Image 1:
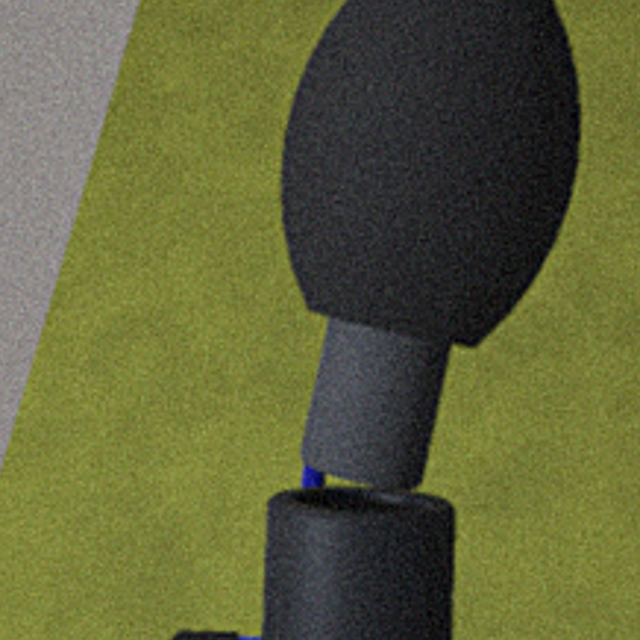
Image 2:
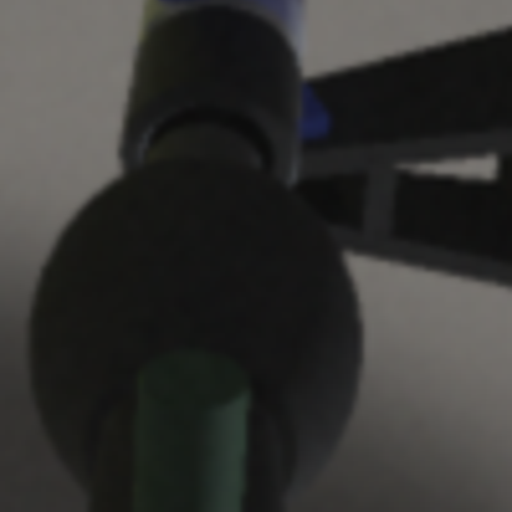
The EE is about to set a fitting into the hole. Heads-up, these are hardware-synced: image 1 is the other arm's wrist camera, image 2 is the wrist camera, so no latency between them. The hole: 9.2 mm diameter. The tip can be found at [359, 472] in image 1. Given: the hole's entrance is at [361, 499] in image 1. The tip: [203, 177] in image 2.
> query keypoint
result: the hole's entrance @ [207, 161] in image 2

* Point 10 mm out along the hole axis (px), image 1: [366, 349]
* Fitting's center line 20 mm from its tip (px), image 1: [422, 183]
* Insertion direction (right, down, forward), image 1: [-0.04, 1.00, -0.06]
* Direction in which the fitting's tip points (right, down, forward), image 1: [-0.21, 0.98, -0.01]
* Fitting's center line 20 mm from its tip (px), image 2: [196, 320]
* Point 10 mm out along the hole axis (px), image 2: [198, 248]
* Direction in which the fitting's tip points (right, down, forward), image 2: [0.05, -0.37, 0.93]
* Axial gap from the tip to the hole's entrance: 1.7 mm
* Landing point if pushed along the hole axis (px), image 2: [204, 163]
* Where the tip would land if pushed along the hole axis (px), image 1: [359, 498]
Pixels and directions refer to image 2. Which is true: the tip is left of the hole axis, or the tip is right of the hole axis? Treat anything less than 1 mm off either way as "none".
none
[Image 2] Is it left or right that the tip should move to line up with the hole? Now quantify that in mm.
0.2 mm right
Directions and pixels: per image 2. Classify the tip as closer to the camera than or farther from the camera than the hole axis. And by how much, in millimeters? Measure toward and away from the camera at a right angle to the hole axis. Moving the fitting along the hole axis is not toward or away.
0.2 mm farther
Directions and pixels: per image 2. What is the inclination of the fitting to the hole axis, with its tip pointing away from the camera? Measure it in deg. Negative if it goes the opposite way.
11
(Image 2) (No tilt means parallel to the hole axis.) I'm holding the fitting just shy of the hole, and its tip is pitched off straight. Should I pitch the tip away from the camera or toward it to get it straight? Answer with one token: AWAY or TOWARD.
TOWARD
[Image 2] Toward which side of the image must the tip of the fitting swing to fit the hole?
Right
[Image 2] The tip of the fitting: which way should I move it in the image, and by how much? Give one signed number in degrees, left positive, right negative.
-2°
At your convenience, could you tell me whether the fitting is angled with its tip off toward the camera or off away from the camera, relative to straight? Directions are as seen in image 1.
Away
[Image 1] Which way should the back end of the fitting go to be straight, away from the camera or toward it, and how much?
Away from the camera, 2 degrees.
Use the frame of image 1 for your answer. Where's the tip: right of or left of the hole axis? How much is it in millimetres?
0.2 mm left
